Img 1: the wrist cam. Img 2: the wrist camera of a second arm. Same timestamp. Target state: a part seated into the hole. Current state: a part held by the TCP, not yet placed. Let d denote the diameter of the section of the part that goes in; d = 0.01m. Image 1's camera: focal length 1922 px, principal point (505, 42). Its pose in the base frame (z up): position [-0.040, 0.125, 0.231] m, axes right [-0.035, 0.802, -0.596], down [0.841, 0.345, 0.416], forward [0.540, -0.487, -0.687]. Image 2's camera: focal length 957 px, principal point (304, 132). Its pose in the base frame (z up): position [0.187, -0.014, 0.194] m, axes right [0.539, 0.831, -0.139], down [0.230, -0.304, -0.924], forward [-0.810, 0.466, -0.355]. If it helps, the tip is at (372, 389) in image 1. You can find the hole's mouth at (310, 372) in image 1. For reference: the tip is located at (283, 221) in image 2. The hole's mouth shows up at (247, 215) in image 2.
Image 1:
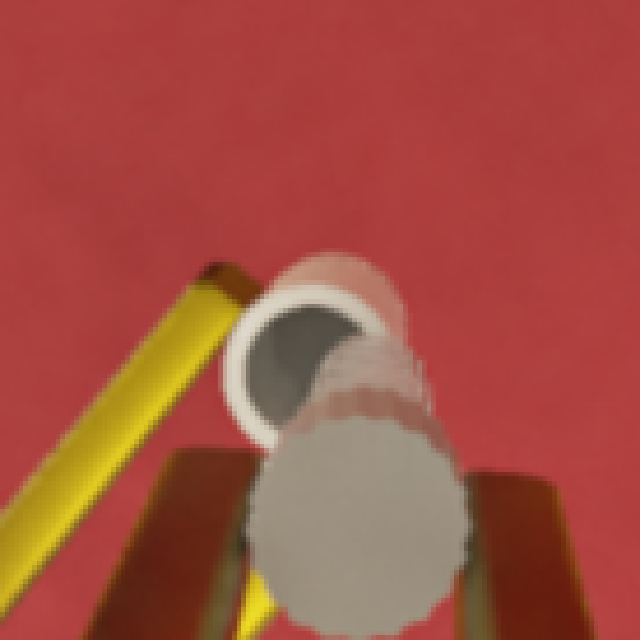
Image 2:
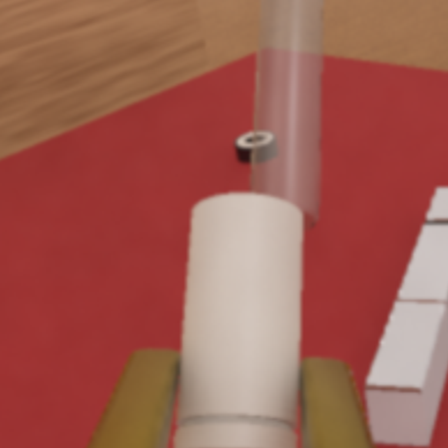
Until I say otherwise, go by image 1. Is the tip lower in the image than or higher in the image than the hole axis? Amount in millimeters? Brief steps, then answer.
Tip at (372, 389), hole at (310, 372)
Gap along the axis ≈ 0.3 mm
Pushed straight in, it lands at (372, 389)
Its miss has a component of 16.8 px down in the image
Scale that way ≈ 11.44 px/mm
Offset = 16.8 / 11.44 = 1.5 mm
=> 1.5 mm lower

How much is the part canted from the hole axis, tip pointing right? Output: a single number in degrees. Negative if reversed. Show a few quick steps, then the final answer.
Tip at (372, 389)
50 mm back along its center line: (362, 490)
If it were straight, that would be at (339, 512)
The difference has a component of 23.3 px right
At about 16.08 px/mm, that's 23.3 / 16.08 = 1.4 mm
Its tail end leans asin(1.4 / 50) = 2° that way, so its tip points left
=> -2

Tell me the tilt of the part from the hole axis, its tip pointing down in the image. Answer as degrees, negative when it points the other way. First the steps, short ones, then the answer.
Tip at (372, 389)
50 mm back along its center line: (362, 490)
If it were straight, that would be at (339, 512)
The difference has a component of 22.0 px up in the image
At about 16.26 px/mm, that's 22.0 / 16.26 = 1.4 mm
Its tail end leans asin(1.4 / 50) = 2° that way, so its tip points down in the image
=> +2
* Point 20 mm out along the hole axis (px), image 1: (292, 409)
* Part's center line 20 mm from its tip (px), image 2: (288, 100)
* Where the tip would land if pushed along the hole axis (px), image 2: (283, 223)
